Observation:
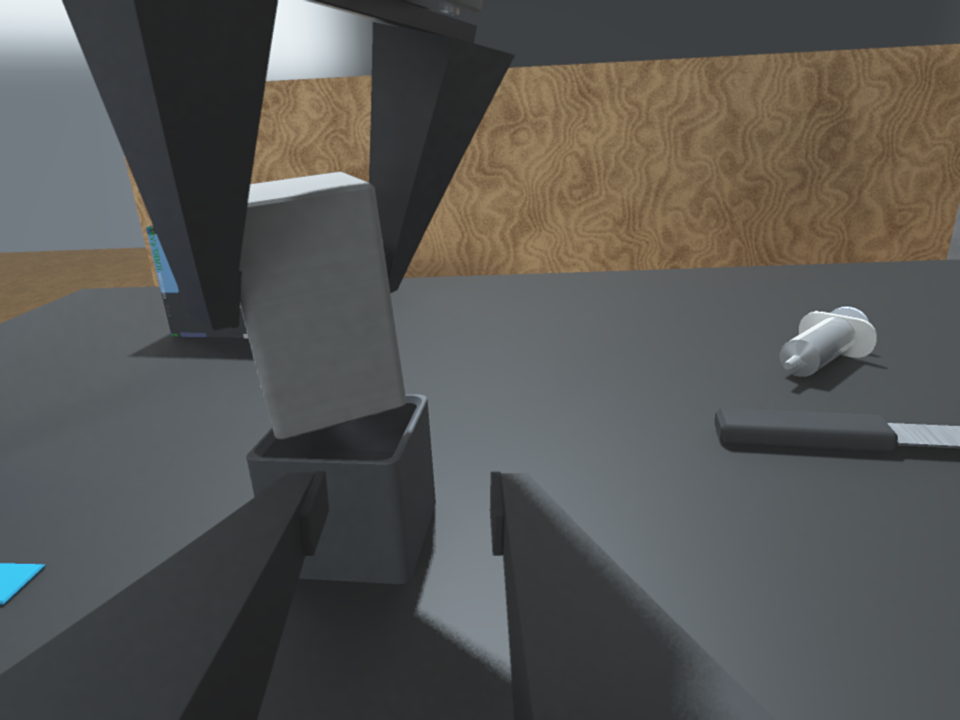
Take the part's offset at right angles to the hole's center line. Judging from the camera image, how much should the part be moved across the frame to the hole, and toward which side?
2.7 mm toward the right
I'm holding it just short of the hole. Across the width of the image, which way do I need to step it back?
To the right.
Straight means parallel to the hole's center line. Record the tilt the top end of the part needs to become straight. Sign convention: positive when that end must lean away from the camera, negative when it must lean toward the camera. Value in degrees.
2°
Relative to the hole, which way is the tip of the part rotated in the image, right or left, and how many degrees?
Right, 3 degrees
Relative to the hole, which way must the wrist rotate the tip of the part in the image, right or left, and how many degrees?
Left, 3 degrees
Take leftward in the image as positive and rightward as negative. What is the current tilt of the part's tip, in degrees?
-3°
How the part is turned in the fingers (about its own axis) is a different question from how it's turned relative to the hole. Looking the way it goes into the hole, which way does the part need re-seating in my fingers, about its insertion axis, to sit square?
Counterclockwise
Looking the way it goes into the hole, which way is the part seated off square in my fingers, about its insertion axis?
Clockwise
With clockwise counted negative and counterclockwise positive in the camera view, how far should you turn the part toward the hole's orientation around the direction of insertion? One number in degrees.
-31°
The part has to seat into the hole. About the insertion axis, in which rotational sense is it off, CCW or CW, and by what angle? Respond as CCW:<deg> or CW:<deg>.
CCW:31
